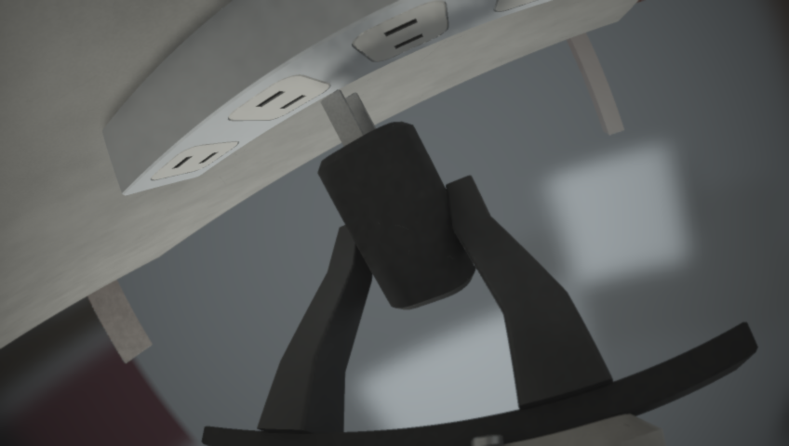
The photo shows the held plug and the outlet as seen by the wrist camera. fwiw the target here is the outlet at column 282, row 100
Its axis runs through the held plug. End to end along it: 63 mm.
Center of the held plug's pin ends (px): (339, 95)
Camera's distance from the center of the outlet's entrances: 9.5 cm
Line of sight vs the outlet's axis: 73.3°
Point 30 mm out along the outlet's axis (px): (327, 201)
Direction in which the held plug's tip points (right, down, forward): [-0.46, -0.87, -0.15]
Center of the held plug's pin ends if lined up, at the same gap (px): (287, 112)
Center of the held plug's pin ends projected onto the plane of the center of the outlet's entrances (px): (334, 84)
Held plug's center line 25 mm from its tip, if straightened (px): (374, 173)
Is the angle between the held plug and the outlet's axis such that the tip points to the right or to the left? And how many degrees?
3.2° left
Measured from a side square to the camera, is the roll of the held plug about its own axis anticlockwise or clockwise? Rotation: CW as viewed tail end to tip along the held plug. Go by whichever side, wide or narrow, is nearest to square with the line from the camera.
Anticlockwise
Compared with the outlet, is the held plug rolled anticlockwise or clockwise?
Anticlockwise
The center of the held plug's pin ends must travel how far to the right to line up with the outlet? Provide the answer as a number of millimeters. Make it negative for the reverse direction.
-14.9
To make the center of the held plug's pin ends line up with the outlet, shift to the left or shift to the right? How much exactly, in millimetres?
14.9 mm left
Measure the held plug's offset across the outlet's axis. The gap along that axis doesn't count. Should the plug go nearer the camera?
Yes
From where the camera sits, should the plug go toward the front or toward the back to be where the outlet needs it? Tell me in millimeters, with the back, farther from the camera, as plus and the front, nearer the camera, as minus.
-7.1 mm
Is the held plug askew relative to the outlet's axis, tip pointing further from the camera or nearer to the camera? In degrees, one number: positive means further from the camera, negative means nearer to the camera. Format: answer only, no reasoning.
1.2
